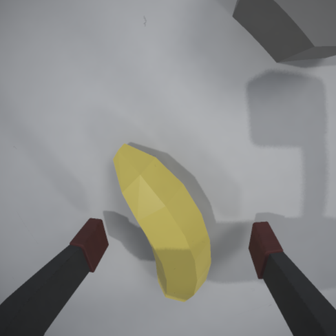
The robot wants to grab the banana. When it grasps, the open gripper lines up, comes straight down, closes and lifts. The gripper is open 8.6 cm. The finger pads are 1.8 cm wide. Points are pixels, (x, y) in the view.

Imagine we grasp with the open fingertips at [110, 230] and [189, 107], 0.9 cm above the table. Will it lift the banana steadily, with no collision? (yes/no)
yes
